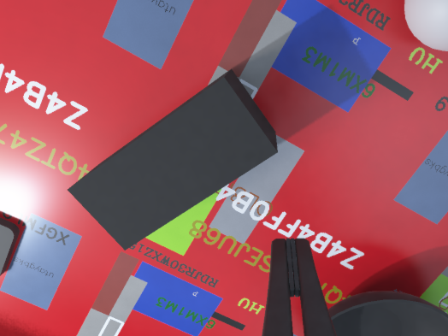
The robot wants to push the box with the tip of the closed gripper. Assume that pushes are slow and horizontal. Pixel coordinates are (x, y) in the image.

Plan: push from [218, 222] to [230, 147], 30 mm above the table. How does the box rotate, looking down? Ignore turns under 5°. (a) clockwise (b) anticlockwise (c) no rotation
b
